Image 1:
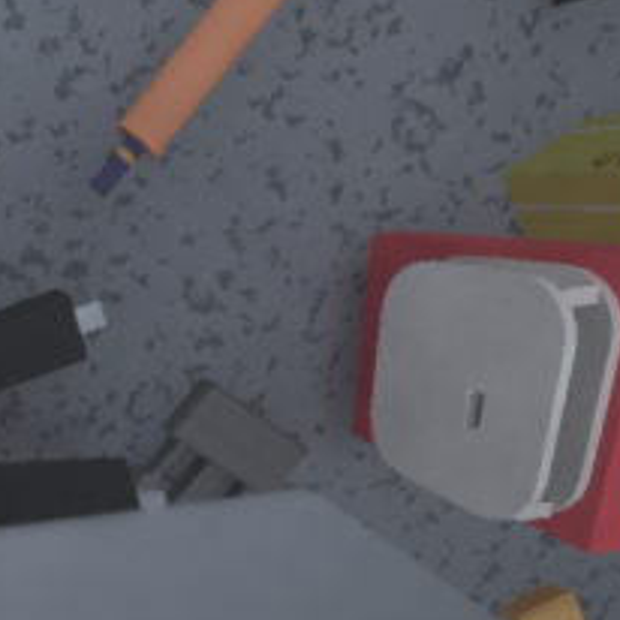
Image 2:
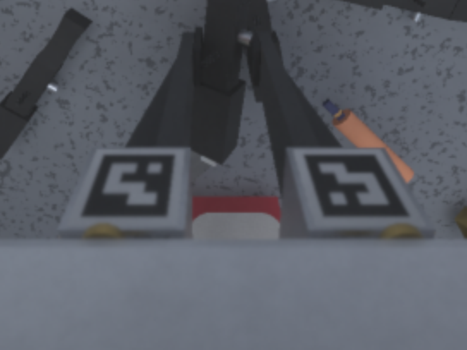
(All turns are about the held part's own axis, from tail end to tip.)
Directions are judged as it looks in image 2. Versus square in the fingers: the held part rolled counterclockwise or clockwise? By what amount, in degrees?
30° clockwise
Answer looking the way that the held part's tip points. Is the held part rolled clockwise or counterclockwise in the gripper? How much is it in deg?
30° clockwise
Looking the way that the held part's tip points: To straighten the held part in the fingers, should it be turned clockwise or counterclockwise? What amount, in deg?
30° counterclockwise
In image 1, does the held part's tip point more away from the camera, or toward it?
away
